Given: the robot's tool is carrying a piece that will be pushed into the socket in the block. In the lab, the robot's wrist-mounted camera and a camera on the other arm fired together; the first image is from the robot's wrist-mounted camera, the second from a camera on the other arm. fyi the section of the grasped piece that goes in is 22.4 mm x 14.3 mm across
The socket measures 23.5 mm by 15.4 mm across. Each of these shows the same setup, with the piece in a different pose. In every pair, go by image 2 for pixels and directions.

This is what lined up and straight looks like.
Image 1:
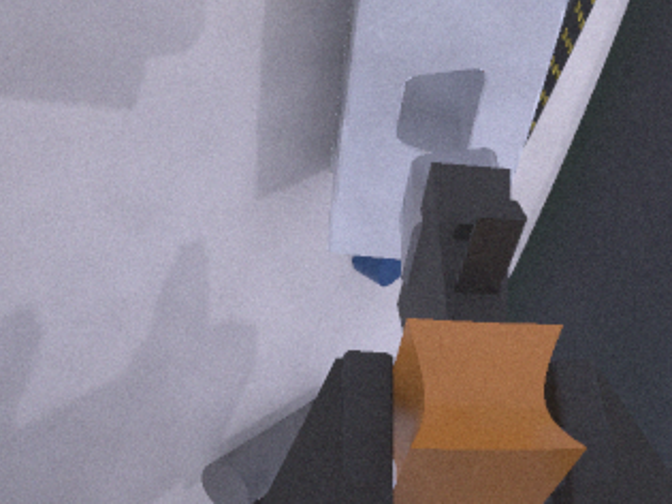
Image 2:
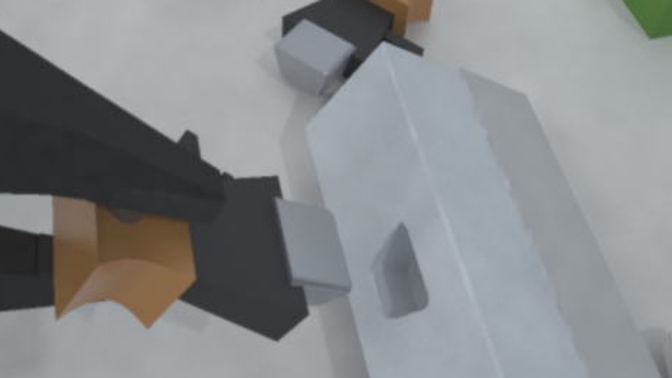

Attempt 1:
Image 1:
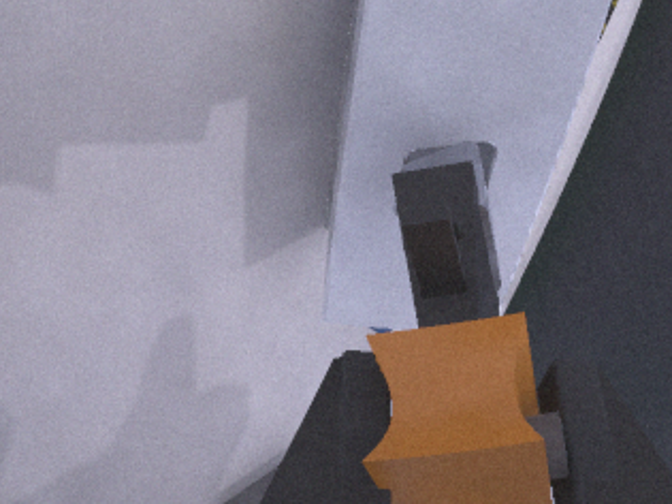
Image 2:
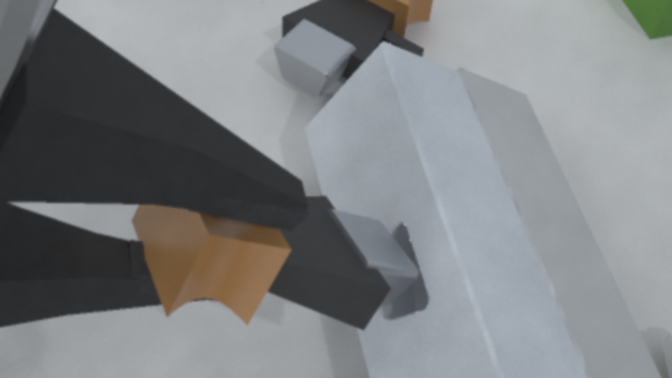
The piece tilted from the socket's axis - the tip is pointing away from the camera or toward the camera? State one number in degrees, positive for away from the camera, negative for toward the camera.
0
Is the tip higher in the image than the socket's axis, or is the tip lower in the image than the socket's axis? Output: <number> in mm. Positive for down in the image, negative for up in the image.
-2
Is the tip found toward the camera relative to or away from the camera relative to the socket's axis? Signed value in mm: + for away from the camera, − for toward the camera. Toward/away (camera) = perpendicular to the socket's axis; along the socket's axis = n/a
+1
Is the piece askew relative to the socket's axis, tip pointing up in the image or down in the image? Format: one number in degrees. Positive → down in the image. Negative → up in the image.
0
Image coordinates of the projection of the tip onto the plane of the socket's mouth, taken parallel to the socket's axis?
(393,268)
